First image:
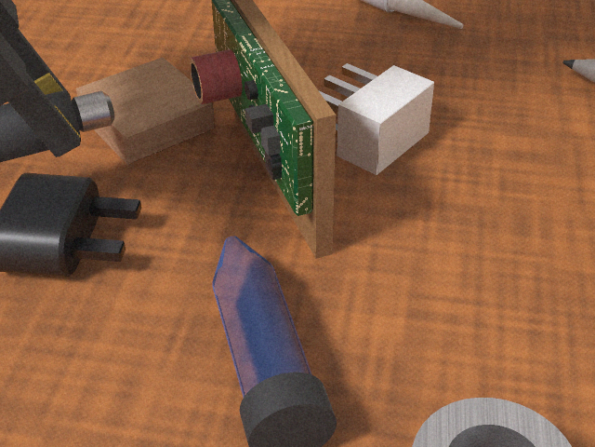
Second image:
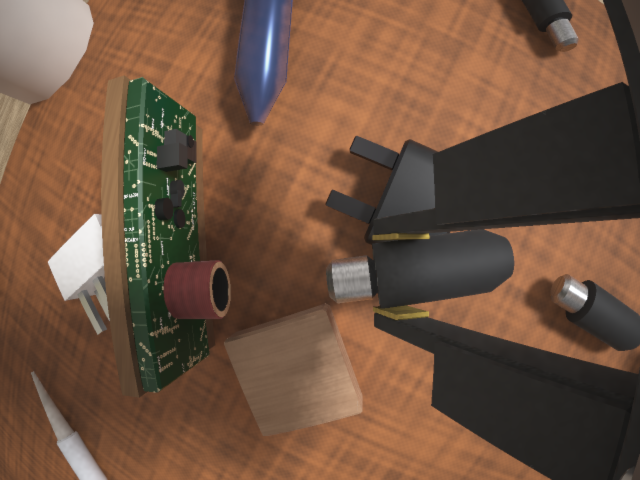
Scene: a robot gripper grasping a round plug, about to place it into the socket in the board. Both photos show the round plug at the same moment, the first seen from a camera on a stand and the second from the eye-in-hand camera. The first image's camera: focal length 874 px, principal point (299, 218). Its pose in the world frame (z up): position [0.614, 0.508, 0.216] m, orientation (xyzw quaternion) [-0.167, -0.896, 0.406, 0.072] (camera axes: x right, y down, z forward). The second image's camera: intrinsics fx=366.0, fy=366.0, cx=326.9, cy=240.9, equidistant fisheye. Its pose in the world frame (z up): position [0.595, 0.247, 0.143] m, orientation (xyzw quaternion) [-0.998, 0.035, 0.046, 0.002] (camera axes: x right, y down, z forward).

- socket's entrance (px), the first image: (196, 81)
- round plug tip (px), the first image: (111, 106)
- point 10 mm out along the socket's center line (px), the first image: (169, 86)
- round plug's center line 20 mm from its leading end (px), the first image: (56, 120)
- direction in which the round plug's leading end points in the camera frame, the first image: [0.91, -0.28, 0.31]
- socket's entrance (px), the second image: (220, 289)
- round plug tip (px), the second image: (328, 282)
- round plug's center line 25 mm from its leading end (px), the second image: (413, 271)
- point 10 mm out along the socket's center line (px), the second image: (252, 288)
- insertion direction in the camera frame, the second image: [-0.99, 0.07, 0.09]
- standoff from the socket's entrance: 32.3 mm
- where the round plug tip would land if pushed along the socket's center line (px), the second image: (224, 287)
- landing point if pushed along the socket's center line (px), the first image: (197, 89)
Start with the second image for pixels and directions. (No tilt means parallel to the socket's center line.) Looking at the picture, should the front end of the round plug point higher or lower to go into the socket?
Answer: higher
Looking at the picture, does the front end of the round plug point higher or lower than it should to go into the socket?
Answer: lower
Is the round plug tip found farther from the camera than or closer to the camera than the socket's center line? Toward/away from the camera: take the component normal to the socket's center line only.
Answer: farther
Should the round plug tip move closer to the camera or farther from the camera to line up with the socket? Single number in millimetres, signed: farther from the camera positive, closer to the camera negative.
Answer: -3.3
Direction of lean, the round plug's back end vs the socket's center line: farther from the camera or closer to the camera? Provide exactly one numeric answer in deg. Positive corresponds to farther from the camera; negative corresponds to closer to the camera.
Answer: -1
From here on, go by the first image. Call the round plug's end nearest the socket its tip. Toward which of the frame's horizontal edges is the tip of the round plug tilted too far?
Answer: Toward the top edge
